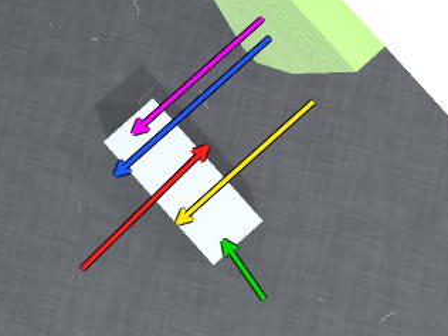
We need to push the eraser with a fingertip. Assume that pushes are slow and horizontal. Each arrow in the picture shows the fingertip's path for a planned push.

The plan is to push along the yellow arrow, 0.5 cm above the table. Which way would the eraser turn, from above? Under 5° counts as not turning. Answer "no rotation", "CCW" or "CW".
CW
